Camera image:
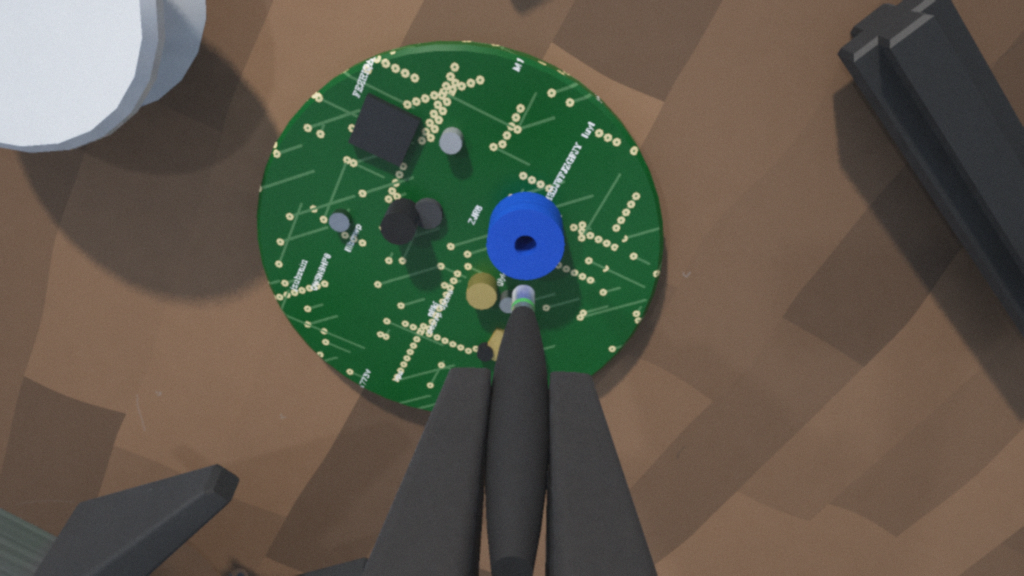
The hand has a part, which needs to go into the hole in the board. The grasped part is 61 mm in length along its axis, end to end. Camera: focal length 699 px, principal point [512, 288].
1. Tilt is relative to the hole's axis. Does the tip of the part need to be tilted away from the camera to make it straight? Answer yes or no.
no
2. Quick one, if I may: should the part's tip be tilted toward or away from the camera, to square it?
Toward
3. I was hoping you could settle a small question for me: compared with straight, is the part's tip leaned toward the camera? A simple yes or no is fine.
No
